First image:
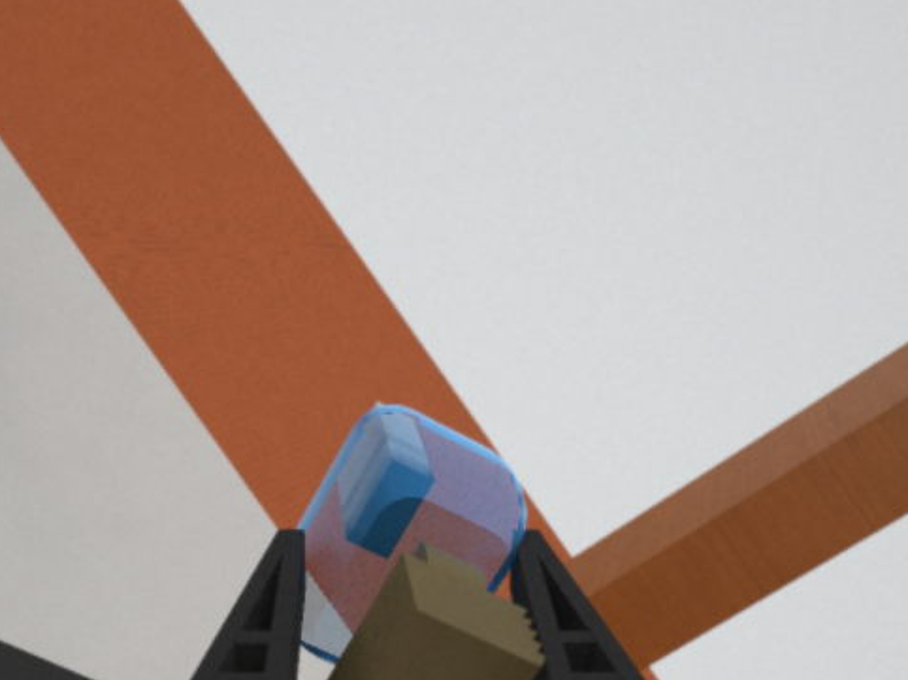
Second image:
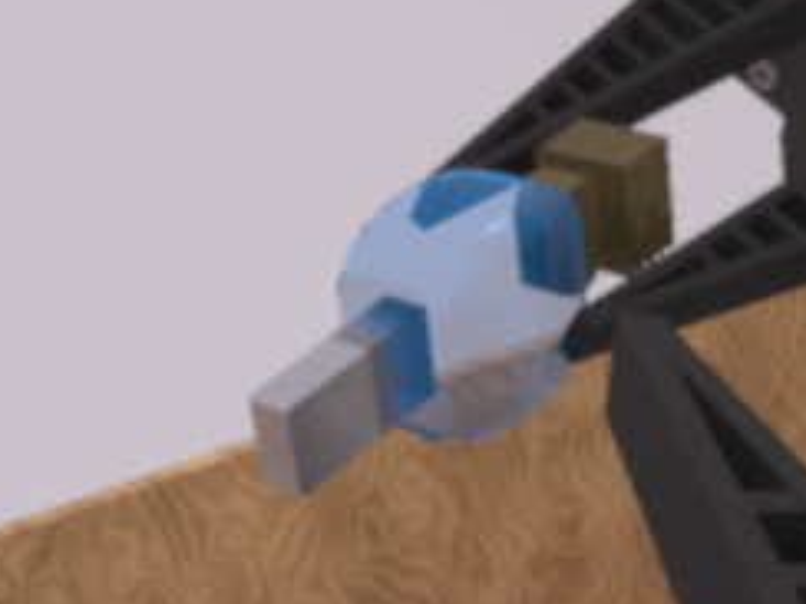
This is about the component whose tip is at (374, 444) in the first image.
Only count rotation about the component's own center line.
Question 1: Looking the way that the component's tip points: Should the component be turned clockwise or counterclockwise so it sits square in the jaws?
Counterclockwise
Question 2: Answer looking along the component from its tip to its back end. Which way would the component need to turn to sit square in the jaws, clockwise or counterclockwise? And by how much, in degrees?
29° clockwise
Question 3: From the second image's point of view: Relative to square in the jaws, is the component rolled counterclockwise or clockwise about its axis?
Counterclockwise
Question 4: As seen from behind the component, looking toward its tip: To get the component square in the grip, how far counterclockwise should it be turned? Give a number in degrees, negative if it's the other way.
29
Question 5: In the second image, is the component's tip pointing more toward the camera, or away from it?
Toward
